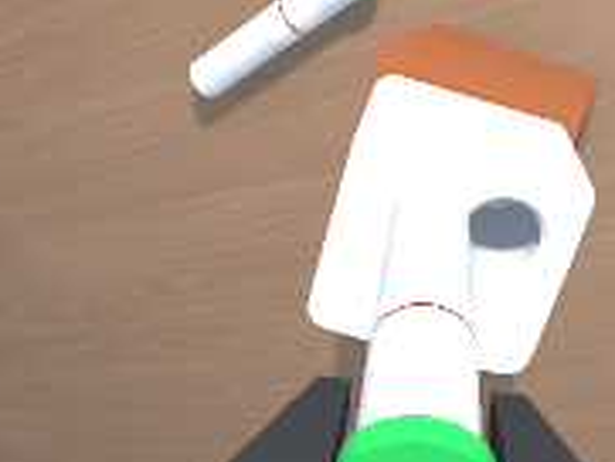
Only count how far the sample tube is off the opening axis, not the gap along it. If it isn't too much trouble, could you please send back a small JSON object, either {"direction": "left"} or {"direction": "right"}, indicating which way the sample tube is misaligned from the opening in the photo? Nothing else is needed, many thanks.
{"direction": "left"}
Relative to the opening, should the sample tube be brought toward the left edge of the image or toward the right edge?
It should be brought toward the right edge.
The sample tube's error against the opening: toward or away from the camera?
Toward
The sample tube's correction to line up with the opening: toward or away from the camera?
Away
